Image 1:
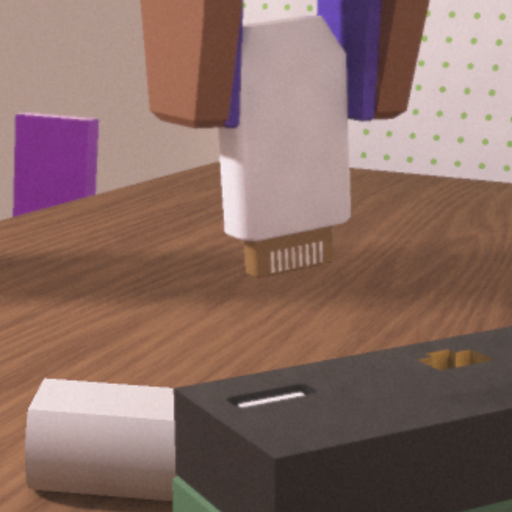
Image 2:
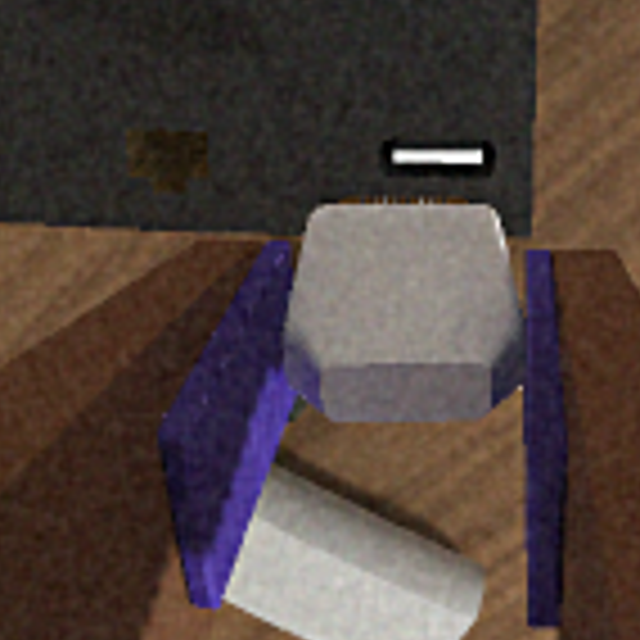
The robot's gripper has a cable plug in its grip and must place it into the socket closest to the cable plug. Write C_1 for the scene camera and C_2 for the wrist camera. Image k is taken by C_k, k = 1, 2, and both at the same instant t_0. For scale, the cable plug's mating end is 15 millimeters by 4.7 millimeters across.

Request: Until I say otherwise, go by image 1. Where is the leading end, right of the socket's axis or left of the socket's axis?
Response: Right
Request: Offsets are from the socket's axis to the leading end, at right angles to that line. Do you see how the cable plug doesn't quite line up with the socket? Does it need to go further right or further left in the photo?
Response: It needs to go further left.
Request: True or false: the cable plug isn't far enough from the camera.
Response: False
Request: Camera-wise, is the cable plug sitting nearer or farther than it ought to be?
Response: farther
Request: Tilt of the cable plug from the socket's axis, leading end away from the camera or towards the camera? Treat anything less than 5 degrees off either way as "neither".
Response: neither
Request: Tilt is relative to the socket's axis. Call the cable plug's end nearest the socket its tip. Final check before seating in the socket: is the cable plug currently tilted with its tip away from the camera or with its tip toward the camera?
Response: It is tilted with its tip 2° away from the camera.
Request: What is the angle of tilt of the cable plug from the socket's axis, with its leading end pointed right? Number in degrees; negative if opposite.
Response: 3
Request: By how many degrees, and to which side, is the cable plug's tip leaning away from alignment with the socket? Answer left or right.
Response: 3 degrees, right
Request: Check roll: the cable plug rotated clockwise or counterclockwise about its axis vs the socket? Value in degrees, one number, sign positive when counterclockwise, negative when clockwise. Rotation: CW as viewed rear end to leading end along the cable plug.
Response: 0
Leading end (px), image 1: [290, 267]
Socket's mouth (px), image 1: [271, 395]
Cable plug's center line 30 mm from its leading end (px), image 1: [281, 81]
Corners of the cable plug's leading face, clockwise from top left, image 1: [243, 272], [322, 255], [337, 261], [256, 279]
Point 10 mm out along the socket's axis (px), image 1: [271, 338]
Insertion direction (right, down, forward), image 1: [0.05, 0.94, 0.33]
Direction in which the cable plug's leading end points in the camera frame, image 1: [0.10, 0.93, 0.34]
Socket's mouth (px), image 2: [437, 159]
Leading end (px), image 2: [403, 215]
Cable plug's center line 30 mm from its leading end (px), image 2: [405, 339]
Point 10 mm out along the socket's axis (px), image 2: [435, 183]
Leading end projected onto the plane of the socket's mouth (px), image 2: [412, 157]
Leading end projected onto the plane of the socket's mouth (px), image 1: [289, 392]
